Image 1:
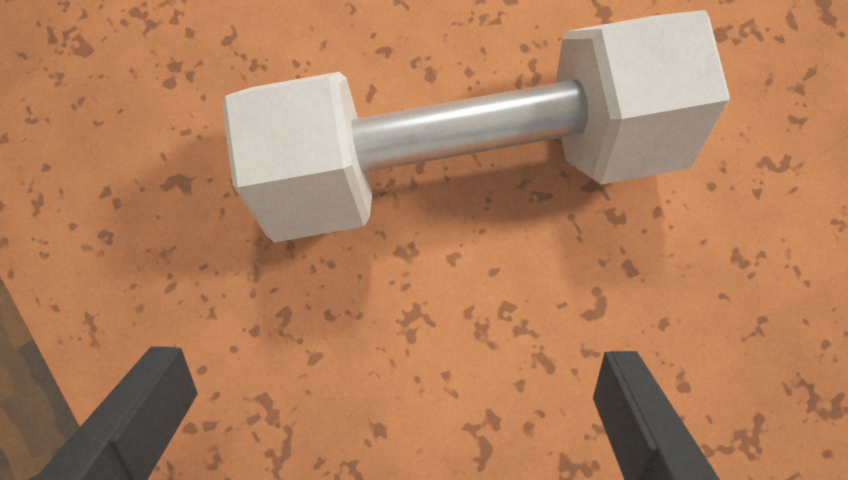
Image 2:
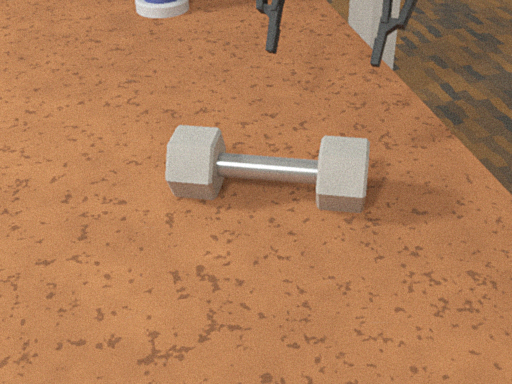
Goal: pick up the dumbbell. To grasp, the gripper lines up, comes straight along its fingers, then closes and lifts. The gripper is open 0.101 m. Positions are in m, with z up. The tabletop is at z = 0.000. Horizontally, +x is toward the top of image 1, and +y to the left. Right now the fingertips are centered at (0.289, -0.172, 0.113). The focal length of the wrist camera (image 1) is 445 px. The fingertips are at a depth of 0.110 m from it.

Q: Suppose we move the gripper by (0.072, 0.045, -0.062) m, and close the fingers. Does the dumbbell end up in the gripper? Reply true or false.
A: false

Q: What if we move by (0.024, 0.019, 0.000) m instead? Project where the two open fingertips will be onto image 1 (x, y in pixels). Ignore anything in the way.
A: (122, 274) and (518, 276)

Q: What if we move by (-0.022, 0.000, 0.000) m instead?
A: (185, 463) and (601, 470)
